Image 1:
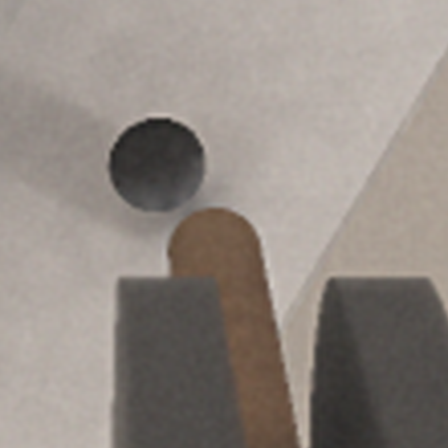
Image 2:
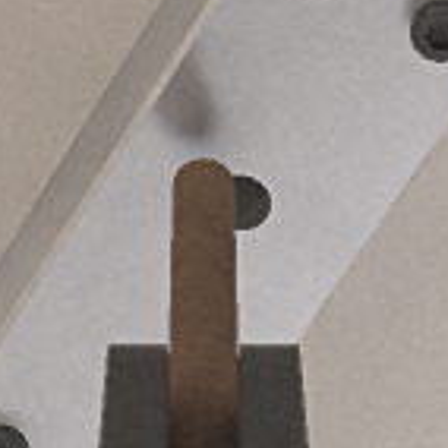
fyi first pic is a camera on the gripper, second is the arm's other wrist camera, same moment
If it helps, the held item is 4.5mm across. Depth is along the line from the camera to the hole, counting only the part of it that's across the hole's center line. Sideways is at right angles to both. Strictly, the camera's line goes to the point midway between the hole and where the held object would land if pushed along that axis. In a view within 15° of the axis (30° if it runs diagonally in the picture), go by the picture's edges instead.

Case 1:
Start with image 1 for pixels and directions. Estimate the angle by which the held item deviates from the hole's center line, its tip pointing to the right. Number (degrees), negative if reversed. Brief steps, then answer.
Tip at (214, 252)
10 mm back along its center line: (225, 322)
If it were straight, that would be at (243, 318)
The difference has a component of 17.9 px to the left
At about 22.48 px/mm, that's 17.9 / 22.48 = 0.8 mm
Its rear end leans asin(0.8 / 10) = 5° that way, so its tip points to the right
Answer: 5

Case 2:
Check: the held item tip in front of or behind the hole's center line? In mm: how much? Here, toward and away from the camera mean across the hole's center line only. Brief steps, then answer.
Image 1: tip at (214, 252), hole at (157, 165)
Image 2: tip at (203, 186), hole at (239, 203)
Let g be the gap along the axis, d the offset away from image 1's camera, and s the offset to the right in image 1
s ≈ 0.9 mm
In image 1 it looks 4.9 mm out along the axis: 0.29 g + 0.96 d - 0.01 s = 4.9
In image 2 it looks -0.8 mm out along the axis: 0.49 g - 0.76 d + 0.43 s = -0.8
Solving: g = 3.8 mm, d = 4.0 mm
Answer: Behind, 4.0 mm

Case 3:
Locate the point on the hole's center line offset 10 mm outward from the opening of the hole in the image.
(182, 225)

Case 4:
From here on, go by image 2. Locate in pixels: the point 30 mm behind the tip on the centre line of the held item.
(203, 416)

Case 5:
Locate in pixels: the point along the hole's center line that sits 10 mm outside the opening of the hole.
(229, 272)

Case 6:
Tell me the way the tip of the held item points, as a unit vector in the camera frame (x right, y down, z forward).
[0.00, -0.40, 0.91]

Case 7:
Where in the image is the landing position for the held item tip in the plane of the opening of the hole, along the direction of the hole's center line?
(207, 162)

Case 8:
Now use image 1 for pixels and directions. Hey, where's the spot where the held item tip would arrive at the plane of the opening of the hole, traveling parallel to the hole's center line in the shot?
(204, 230)
